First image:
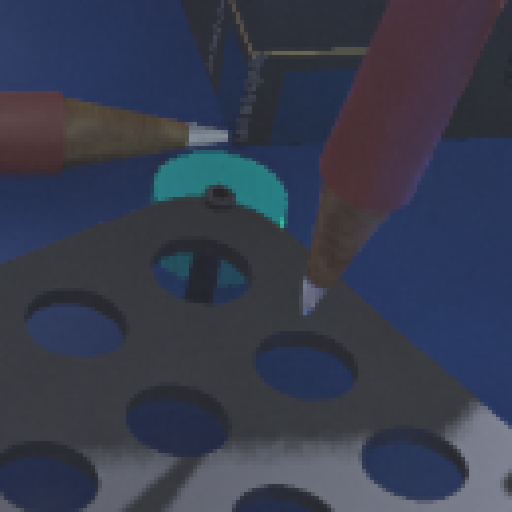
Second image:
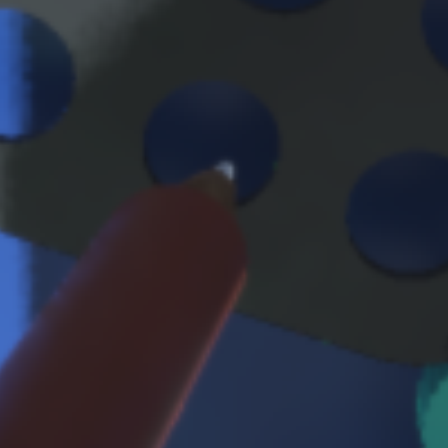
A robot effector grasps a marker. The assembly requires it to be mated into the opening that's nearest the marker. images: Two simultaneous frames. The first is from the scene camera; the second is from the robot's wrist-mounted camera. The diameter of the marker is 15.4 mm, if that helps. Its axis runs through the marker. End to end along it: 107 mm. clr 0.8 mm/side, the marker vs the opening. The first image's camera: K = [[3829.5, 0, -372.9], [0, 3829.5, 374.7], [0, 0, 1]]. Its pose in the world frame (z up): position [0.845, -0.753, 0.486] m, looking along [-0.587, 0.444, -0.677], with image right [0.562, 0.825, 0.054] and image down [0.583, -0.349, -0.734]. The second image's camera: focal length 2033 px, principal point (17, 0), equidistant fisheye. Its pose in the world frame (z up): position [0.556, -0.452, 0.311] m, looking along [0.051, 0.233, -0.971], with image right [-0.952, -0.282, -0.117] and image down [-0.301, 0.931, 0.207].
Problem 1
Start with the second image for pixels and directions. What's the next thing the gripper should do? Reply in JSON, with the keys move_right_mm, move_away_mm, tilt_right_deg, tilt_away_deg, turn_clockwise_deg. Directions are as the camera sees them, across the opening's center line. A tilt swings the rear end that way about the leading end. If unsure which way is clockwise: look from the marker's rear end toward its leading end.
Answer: {"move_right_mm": -2.0, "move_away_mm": 0.8, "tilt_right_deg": 9, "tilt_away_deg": -1, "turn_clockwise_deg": 0}
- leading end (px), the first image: (304, 310)
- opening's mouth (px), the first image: (305, 364)
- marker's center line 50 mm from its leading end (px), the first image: (406, 89)
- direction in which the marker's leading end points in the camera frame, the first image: [-0.18, 0.66, 0.73]
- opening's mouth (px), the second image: (211, 147)
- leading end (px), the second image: (226, 168)
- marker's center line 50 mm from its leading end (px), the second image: (134, 321)
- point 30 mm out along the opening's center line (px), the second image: (204, 223)
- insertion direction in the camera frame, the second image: [0.12, -0.21, 0.97]
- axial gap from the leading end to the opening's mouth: 11.0 mm
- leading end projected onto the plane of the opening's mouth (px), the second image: (228, 142)
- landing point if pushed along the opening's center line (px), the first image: (292, 361)
